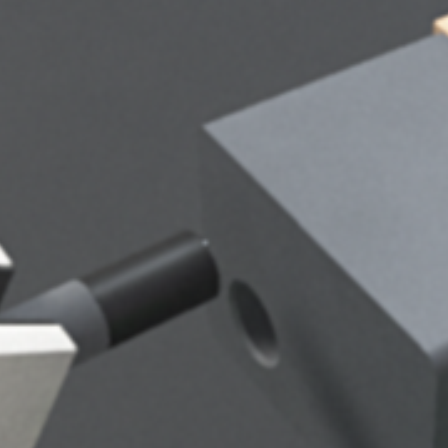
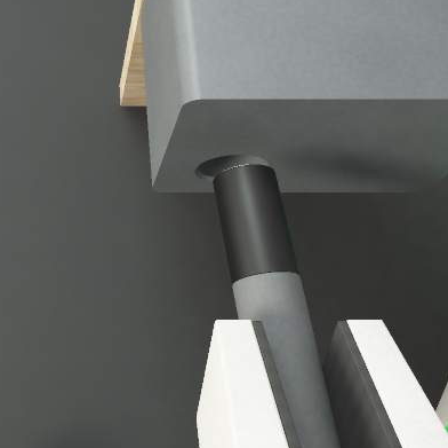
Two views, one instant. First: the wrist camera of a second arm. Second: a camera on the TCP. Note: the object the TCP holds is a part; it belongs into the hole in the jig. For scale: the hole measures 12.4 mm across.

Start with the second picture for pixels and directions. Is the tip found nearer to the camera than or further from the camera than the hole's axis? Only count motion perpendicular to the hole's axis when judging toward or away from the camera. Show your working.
The second picture: tip at (243, 175), hole at (231, 169)
The first picture: tip at (201, 263), hole at (253, 323)
Let g be the gap along the axis, d the offset away from the second picture's camera, and s the offset to the right in the second picture
s ≈ 1.9 mm
In the second picture it looks 1.3 mm out along the axis: 0.93 g + 0.37 d = 1.3
In the first picture it looks -10.6 mm across the axis (down is positive): 0.84 d + 0.54 s = -10.6
Solving: g = 6.9 mm, d = -13.8 mm
Answer: nearer
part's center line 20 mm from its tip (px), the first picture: (77, 321)
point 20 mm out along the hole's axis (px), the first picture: (131, 379)
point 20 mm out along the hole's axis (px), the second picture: (244, 272)
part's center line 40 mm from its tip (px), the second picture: (298, 432)
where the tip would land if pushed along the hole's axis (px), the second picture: (238, 139)
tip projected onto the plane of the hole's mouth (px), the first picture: (243, 245)
